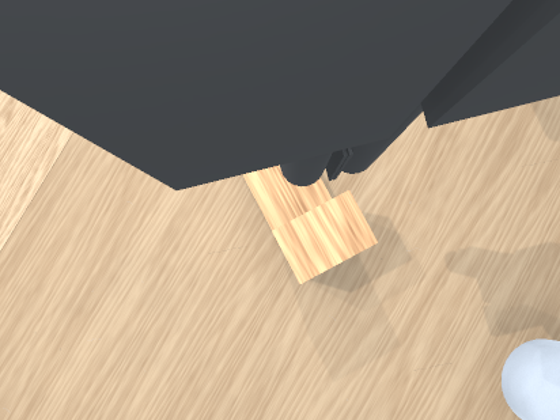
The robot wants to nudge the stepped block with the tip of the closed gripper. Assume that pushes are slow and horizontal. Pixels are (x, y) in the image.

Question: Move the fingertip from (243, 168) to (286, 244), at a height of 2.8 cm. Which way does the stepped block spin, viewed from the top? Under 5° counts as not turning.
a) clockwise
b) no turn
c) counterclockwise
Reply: c

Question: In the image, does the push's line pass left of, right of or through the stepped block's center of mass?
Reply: Left of it

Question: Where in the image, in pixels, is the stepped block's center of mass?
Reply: (311, 226)
